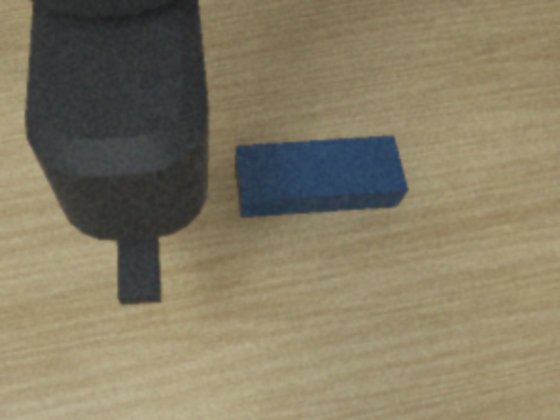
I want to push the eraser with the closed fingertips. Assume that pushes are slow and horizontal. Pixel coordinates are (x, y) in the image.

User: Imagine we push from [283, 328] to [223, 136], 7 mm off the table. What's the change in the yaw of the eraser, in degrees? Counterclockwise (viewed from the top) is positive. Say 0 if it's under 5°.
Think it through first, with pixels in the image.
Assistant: In the image, it goes mostly up.
The center of mass is at [317, 176].
The push's line passes left of the center of mass.
Pushing up, left of the center of mass, turns it clockwise.
Answer: -53
